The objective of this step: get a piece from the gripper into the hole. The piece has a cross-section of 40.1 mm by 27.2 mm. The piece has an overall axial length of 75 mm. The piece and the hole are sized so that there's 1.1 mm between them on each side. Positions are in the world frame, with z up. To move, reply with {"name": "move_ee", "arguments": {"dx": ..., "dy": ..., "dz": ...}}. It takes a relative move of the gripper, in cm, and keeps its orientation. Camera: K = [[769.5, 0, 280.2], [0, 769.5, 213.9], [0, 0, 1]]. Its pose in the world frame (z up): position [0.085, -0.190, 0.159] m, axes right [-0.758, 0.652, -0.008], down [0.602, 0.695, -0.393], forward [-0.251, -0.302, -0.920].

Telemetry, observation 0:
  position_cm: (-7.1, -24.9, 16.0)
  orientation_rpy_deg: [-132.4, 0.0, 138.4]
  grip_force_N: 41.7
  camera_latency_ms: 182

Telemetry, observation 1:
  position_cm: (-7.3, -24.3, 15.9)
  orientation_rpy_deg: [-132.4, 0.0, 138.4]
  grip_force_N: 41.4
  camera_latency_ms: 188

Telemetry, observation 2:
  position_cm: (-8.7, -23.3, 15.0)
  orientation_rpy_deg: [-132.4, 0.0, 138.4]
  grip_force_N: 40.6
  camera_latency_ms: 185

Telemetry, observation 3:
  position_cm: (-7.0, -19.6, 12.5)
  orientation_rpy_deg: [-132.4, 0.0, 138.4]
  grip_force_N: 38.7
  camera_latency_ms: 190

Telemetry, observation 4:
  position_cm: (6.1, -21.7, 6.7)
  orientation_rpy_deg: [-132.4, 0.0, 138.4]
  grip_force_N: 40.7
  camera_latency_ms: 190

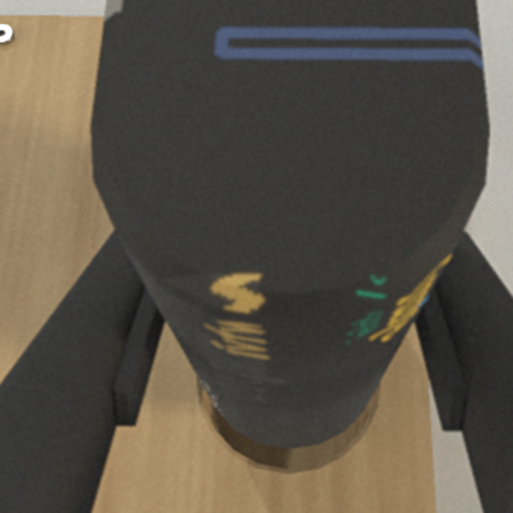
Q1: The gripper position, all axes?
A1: (6.1, -21.7, 6.7)
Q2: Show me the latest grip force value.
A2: 40.7 N
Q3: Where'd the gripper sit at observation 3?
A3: (-7.0, -19.6, 12.5)
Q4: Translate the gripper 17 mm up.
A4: {"name": "move_ee", "arguments": {"dx": 0.0, "dy": 0.0, "dz": 1.7}}
